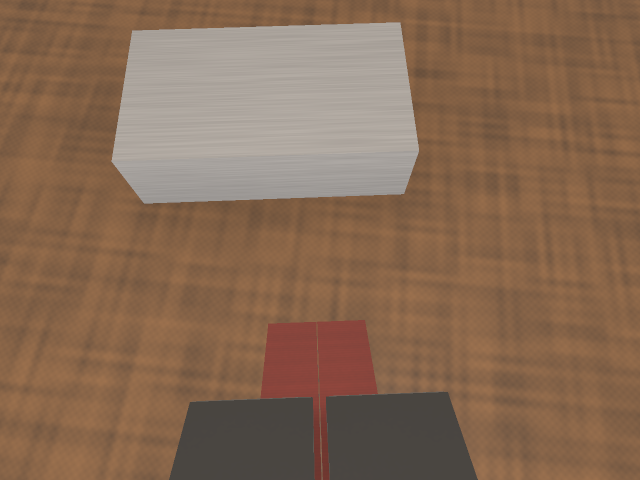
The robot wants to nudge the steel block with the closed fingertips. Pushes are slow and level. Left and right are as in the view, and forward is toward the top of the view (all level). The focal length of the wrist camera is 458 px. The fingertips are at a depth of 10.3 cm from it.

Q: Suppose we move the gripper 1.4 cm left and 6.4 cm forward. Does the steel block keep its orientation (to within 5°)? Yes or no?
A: Yes
